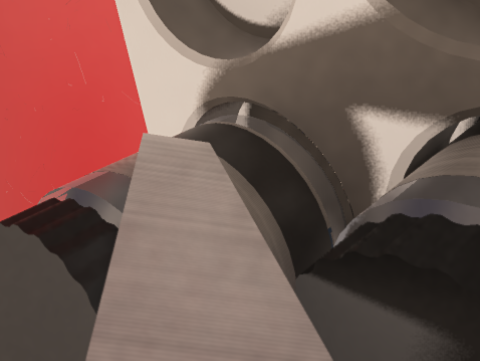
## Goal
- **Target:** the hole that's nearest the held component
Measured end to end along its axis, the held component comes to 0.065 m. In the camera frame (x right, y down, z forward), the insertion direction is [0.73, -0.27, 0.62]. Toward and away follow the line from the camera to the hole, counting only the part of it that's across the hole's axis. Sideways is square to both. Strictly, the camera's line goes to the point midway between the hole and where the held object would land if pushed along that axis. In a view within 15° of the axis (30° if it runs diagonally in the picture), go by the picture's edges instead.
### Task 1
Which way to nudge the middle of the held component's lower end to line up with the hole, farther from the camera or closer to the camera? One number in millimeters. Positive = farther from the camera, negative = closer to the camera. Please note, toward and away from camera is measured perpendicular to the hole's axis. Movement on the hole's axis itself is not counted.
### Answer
4.8
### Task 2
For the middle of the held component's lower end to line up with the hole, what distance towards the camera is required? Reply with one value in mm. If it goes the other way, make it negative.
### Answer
-4.8
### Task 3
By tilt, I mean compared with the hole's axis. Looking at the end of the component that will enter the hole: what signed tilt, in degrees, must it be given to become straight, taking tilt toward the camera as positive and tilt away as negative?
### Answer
6°
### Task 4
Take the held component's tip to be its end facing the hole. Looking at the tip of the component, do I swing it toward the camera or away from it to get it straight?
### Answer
Toward
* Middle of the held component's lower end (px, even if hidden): (259, 211)
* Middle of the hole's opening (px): (256, 208)
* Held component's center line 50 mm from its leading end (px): (108, 311)
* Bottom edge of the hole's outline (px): (320, 308)
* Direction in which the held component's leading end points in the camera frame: [0.68, -0.22, 0.70]
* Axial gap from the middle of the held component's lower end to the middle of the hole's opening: 3.6 mm
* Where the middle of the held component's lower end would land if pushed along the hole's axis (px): (268, 205)
